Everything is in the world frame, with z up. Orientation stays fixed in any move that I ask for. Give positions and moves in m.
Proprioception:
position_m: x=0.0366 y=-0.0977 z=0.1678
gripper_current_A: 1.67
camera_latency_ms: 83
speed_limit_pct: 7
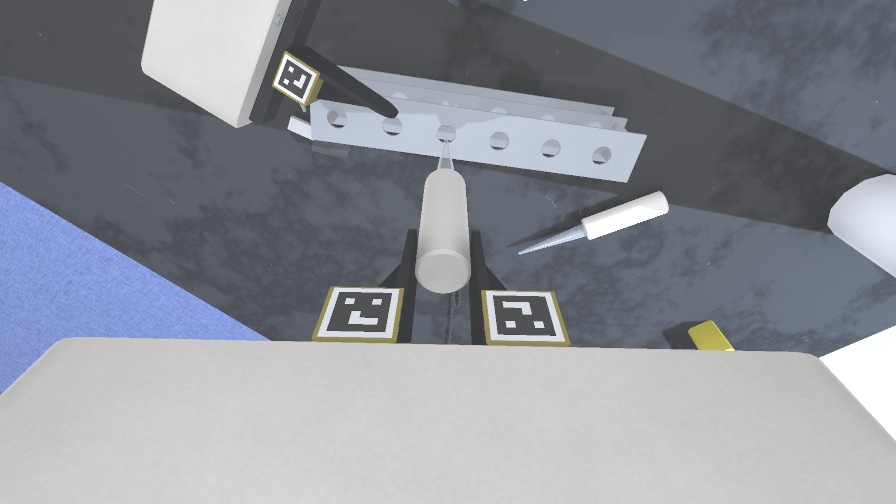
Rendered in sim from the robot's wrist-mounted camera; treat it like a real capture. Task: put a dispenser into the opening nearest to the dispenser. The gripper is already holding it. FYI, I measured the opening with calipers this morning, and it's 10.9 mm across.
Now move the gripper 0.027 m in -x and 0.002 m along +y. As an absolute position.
x=0.0096 y=-0.0957 z=0.1678
